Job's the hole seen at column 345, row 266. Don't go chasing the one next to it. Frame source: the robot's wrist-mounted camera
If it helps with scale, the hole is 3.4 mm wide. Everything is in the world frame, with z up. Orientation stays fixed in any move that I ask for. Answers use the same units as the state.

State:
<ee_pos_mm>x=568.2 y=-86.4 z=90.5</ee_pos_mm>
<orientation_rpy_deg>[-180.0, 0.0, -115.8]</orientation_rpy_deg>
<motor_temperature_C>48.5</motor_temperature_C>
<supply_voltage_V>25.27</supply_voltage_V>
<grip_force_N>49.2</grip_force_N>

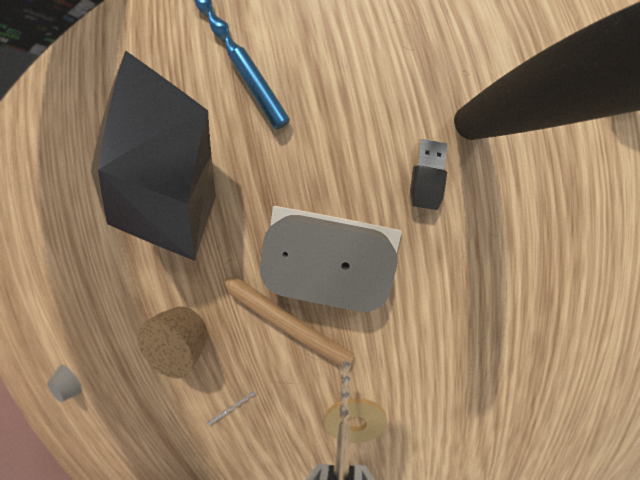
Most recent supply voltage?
25.27 V
